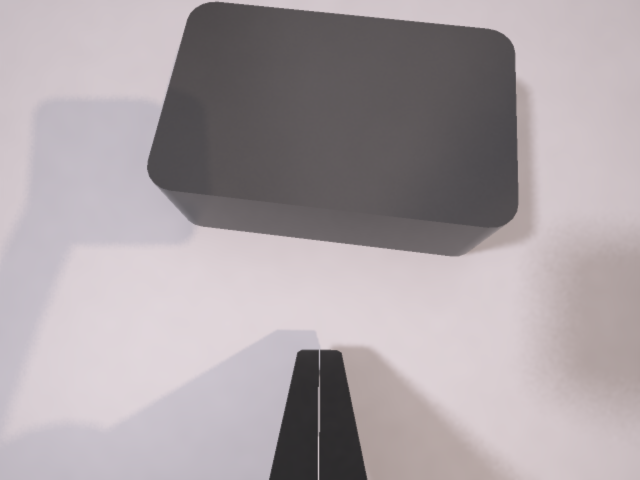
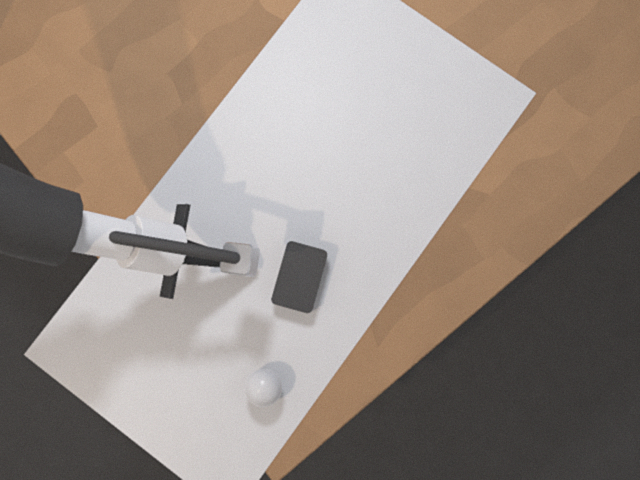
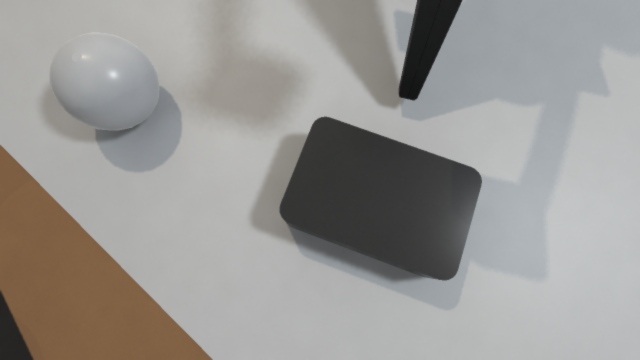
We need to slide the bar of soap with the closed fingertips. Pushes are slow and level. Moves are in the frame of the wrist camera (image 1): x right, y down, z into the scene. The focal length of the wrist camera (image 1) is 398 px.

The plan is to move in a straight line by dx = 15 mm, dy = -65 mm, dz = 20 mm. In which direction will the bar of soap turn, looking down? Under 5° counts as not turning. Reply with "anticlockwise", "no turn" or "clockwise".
anticlockwise

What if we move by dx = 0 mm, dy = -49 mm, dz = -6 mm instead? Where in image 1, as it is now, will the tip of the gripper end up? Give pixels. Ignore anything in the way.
[319, 148]

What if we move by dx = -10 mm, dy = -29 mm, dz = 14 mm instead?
[284, 239]

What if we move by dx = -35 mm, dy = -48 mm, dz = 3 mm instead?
[177, 159]
